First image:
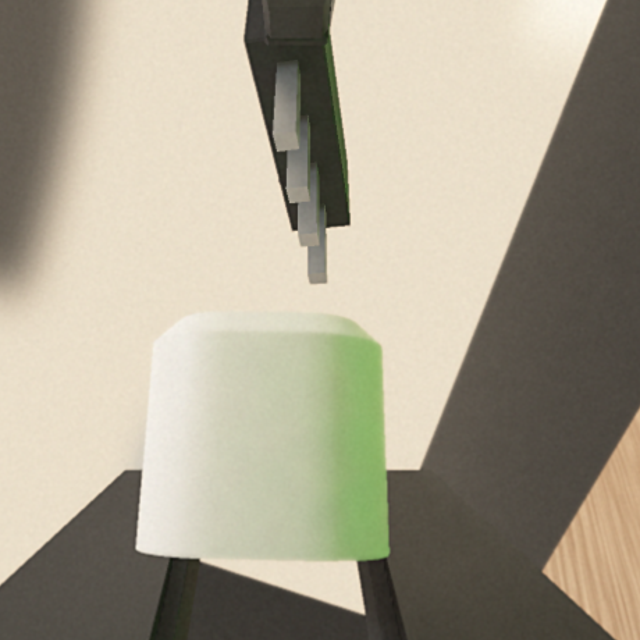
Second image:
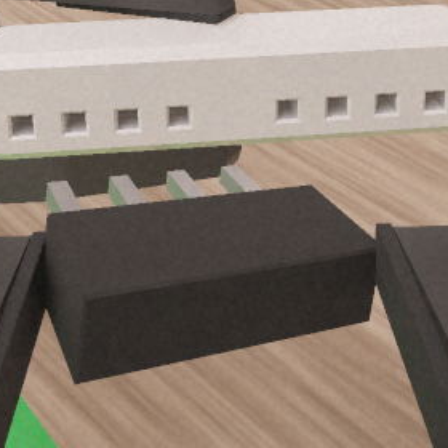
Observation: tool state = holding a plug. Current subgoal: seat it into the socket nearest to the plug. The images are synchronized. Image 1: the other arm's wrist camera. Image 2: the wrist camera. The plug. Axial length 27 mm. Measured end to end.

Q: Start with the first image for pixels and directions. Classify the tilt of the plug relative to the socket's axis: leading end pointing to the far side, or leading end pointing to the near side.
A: Near side

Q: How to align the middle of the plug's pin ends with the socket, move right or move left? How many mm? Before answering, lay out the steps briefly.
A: Leading end at x=303, y=218, socket at x=300, y=361
Gap along the axis ≈ 18.3 mm
Pushed straight in, it lands at x=302, y=372
Its miss has a component of 1.7 px right
Scale that way ≈ 9.54 px/mm
Offset = 1.7 / 9.54 = 0.2 mm
Final answer: Left, 0.2 mm

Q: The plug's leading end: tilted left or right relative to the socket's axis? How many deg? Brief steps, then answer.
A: Leading end at x=303, y=218
20 mm back along its center line: x=305, y=111
If it were straight, that would be at x=305, y=75
The difference has a component of 0.4 px right
At about 7.49 px/mm, that's 0.4 / 7.49 = 0.1 mm
Its rear end leans asin(0.1 / 20) = 0° that way
Final answer: 0°

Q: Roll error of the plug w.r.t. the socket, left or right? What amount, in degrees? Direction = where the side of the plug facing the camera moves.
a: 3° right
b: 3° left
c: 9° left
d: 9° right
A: c

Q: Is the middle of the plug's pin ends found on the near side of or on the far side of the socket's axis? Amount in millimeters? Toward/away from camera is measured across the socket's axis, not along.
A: Far side, 6.7 mm

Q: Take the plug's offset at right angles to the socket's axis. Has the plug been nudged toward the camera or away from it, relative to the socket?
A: Away from it

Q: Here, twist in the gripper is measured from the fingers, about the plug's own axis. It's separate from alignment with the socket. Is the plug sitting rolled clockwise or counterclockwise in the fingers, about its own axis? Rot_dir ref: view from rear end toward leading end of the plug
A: Clockwise
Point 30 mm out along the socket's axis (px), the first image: x=303, y=101
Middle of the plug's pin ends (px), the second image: x=146, y=181
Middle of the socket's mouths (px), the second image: x=101, y=122
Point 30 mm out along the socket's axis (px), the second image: x=89, y=237
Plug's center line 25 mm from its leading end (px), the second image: x=233, y=297
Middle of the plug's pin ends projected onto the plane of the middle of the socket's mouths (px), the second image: x=145, y=120

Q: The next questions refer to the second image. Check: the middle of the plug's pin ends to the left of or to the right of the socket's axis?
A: Right

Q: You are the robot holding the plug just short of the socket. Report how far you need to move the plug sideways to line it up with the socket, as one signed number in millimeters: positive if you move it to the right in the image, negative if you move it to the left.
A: -6.7 mm
